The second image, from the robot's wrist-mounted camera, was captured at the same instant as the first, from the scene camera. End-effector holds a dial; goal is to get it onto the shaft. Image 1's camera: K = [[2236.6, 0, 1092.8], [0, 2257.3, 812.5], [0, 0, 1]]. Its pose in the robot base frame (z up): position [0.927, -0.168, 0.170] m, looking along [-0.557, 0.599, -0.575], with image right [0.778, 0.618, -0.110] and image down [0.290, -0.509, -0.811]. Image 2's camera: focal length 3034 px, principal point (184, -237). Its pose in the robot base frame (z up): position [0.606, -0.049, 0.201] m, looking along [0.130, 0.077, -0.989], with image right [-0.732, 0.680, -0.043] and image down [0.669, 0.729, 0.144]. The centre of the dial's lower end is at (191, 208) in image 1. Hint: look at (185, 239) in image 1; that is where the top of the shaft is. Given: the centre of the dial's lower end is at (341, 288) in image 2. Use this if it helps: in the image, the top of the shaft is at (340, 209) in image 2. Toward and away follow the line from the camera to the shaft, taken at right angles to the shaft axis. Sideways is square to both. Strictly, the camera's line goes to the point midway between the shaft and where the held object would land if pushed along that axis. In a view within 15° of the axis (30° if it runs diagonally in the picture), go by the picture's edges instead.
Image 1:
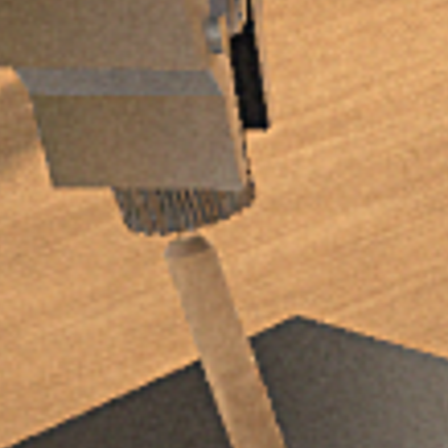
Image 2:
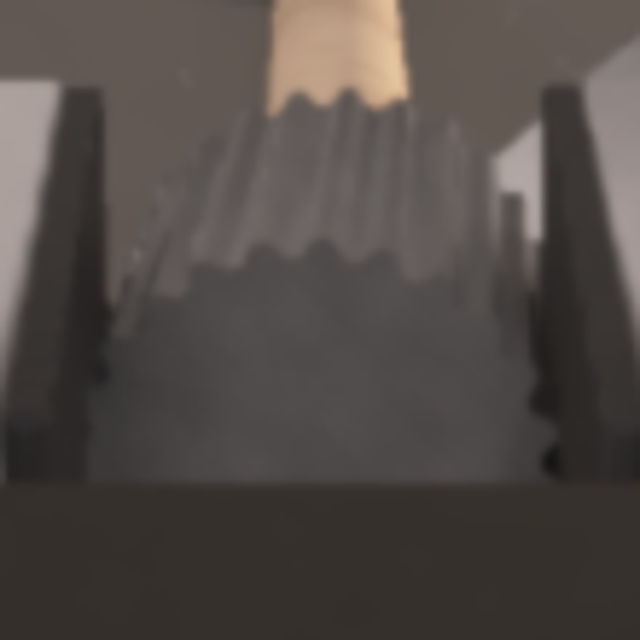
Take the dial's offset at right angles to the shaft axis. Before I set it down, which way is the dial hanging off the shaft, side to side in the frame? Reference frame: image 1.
Right
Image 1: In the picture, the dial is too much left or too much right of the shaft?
Too much right
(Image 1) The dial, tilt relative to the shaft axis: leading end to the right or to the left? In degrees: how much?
1° right
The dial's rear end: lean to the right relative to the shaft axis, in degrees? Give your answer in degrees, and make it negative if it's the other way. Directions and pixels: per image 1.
-1
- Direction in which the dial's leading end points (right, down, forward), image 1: [0.10, 0.78, 0.62]
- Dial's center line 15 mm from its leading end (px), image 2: (323, 410)
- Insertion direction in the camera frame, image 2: [0.04, -0.14, 0.99]
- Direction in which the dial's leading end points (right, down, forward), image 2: [0.10, -0.14, 0.99]
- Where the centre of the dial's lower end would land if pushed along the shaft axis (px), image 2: (340, 259)
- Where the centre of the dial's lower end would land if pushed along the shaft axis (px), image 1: (201, 236)
